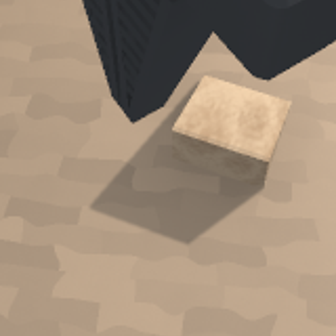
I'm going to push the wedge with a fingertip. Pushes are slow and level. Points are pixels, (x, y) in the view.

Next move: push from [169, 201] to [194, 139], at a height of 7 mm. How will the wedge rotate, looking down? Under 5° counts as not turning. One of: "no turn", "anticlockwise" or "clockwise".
clockwise
